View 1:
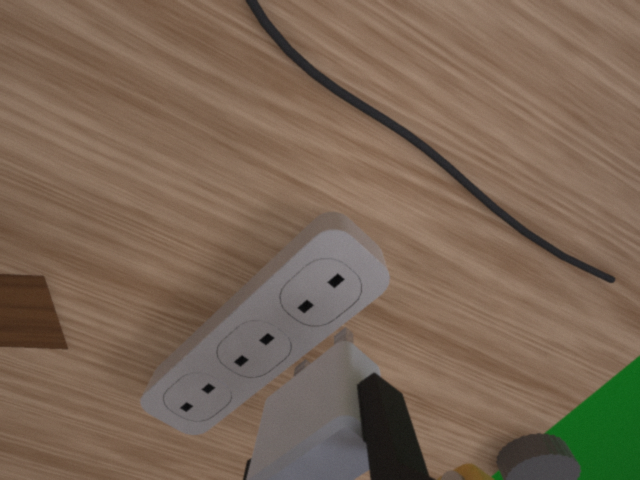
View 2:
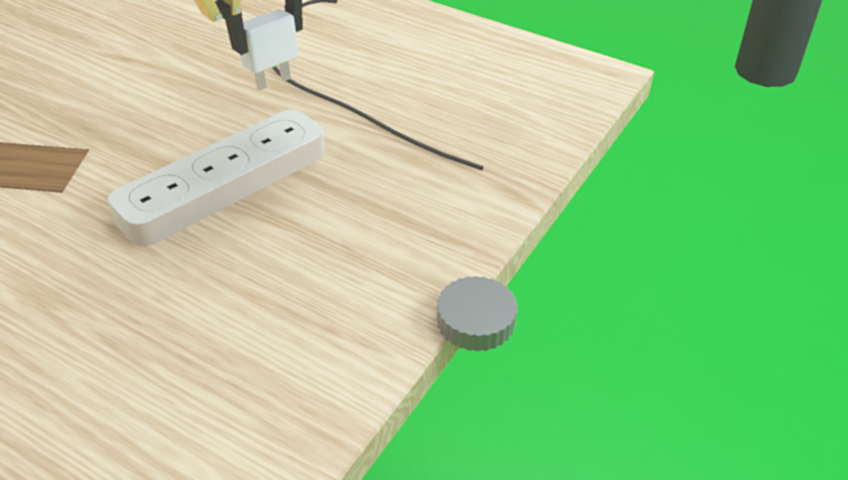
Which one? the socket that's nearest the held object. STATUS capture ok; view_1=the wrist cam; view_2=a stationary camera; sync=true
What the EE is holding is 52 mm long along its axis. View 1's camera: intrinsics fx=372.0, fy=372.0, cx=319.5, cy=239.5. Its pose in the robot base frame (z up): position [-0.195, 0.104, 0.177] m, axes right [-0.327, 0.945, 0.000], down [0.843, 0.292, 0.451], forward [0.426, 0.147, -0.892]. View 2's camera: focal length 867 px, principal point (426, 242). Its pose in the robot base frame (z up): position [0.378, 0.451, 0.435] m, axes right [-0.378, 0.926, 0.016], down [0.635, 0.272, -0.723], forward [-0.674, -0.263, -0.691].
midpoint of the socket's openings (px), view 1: (320, 293)
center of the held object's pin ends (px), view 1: (323, 350)
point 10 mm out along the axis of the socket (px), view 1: (320, 306)
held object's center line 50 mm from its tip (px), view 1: (315, 470)
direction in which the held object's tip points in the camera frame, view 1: [0.05, -0.37, 0.93]
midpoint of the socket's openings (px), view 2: (277, 135)
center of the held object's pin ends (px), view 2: (274, 84)
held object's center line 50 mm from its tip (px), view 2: (264, 21)
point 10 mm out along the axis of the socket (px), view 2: (276, 125)
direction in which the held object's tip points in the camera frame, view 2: [0.03, 0.78, 0.62]
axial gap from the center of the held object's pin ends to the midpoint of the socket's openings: 45 mm
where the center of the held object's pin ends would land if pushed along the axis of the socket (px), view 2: (280, 131)
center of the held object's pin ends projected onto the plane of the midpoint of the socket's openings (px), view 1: (322, 286)

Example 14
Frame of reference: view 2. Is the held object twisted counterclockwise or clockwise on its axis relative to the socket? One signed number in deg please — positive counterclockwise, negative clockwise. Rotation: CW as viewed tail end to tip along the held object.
0

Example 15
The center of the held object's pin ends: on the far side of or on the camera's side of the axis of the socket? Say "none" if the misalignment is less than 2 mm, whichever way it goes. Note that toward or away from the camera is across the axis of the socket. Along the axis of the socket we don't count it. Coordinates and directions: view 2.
far side

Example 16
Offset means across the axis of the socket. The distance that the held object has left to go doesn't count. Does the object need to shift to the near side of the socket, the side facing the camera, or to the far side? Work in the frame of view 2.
near

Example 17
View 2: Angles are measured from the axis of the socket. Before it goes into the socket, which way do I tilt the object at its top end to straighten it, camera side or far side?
Camera side

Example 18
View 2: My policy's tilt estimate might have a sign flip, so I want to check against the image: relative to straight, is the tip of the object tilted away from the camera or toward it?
The tip is tilted toward the camera.

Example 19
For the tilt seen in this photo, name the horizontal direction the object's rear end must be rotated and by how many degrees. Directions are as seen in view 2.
Right, 2°

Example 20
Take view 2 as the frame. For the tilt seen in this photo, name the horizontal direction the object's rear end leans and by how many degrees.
Left, 2°
